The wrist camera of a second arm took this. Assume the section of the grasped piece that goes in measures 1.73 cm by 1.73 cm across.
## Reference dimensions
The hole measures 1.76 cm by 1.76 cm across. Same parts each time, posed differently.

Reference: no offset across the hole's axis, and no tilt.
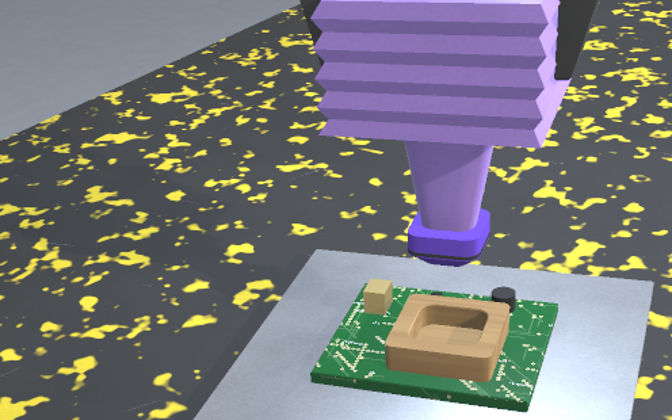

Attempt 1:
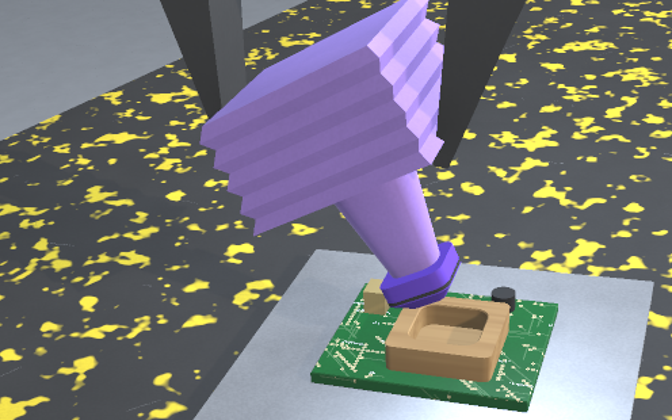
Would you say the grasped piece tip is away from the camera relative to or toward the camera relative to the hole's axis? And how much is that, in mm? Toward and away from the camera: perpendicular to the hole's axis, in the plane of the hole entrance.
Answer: Away, 1 mm
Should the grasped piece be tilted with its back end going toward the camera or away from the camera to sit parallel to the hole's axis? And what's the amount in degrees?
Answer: Toward, 6 degrees
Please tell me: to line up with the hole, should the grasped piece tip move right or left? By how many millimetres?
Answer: Right, 4 mm
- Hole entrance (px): x=448, y=324

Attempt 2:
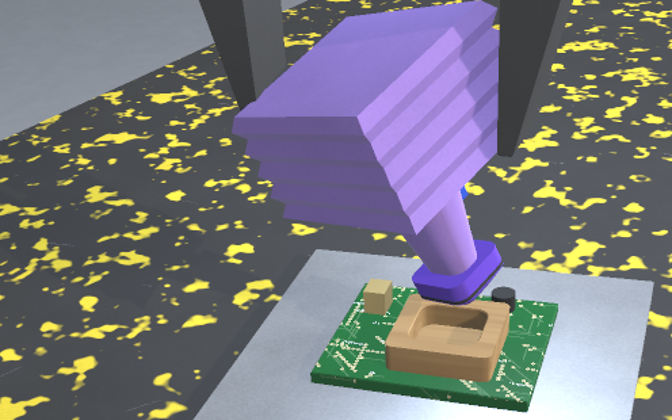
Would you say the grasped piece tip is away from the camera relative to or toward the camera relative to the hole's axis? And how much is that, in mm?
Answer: 0 mm
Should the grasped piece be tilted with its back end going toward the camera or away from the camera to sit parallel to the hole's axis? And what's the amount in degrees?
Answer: Away, 6 degrees
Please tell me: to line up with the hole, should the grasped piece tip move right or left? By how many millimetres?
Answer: Left, 4 mm
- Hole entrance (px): x=448, y=324

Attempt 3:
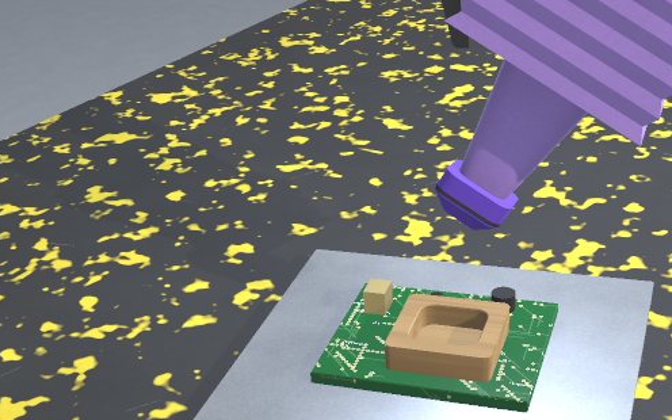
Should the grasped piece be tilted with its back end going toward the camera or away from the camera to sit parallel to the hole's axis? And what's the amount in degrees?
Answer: Toward, 7 degrees
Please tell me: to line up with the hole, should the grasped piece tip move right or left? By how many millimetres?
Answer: Left, 3 mm
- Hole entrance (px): x=448, y=324

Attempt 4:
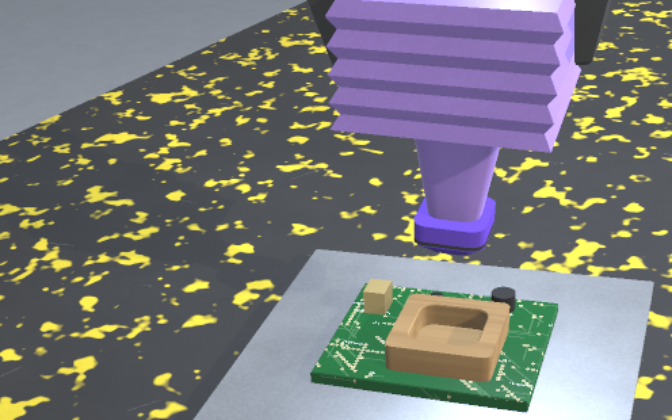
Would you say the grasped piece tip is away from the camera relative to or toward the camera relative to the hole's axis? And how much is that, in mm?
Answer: Away, 5 mm
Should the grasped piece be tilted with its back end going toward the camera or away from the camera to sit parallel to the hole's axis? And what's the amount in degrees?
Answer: Away, 4 degrees
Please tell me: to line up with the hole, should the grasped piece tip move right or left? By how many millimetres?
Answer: Left, 1 mm
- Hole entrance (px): x=448, y=324

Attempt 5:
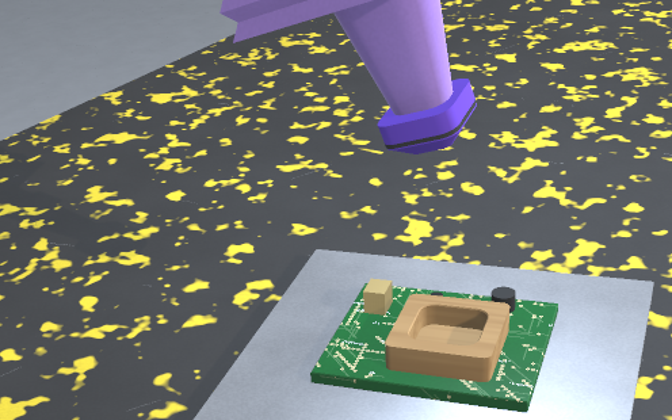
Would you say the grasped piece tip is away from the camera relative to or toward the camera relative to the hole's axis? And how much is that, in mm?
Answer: Toward, 11 mm
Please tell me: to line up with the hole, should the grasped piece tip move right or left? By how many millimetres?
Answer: Right, 3 mm
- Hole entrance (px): x=448, y=324

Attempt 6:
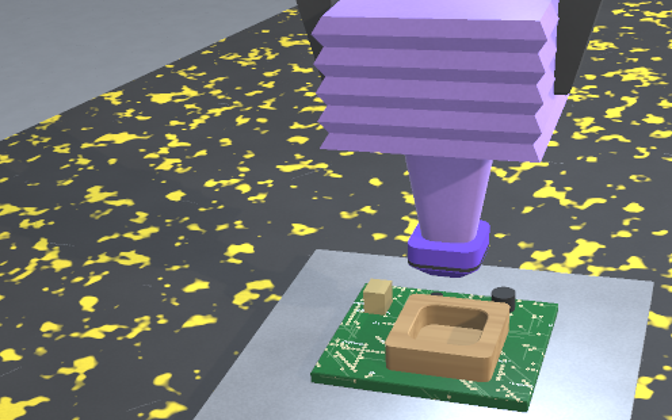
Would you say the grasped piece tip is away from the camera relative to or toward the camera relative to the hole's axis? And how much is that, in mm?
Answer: 0 mm
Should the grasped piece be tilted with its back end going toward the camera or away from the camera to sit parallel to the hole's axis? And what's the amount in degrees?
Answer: 0 degrees
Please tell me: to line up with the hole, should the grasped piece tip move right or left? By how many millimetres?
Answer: 0 mm
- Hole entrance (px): x=448, y=324

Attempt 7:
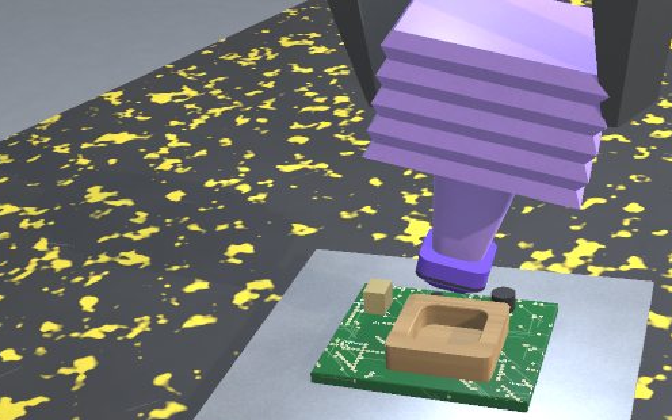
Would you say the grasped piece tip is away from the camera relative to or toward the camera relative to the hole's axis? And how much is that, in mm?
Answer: Away, 2 mm
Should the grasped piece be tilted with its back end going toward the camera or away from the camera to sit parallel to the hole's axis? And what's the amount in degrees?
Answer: Away, 3 degrees
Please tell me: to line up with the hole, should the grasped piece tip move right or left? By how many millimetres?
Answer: Left, 1 mm
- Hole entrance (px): x=448, y=324
